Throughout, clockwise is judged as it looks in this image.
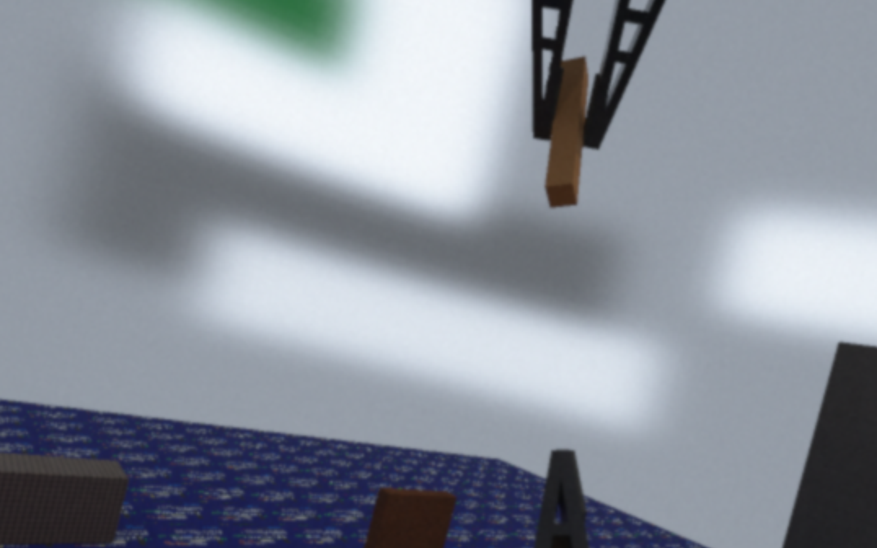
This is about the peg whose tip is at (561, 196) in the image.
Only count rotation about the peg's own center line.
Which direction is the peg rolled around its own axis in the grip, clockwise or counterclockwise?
counterclockwise

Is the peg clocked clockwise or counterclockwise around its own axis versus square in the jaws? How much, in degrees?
22° counterclockwise
